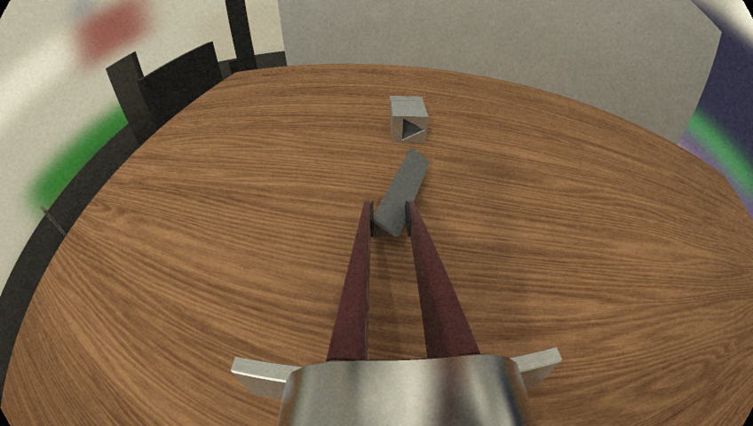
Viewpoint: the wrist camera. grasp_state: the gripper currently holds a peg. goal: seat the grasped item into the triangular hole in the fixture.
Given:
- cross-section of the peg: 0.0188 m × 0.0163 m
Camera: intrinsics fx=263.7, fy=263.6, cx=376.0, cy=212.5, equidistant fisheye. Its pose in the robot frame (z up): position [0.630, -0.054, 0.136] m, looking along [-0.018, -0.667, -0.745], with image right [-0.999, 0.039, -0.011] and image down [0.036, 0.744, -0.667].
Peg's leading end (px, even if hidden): (416, 157)
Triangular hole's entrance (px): (409, 129)
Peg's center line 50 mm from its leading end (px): (396, 200)
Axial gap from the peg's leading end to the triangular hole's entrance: 44.1 mm
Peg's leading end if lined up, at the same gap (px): (415, 158)
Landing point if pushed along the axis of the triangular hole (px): (410, 129)
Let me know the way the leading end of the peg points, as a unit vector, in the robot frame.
[-0.41, -0.91, 0.01]
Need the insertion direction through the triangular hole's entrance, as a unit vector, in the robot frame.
[-0.04, -1.00, 0.00]
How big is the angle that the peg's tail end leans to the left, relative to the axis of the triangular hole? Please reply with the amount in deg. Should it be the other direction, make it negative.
22
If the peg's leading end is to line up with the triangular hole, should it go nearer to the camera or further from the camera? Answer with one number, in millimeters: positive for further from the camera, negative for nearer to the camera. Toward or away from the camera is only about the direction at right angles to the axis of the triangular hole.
0.3
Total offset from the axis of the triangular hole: 1.2 mm
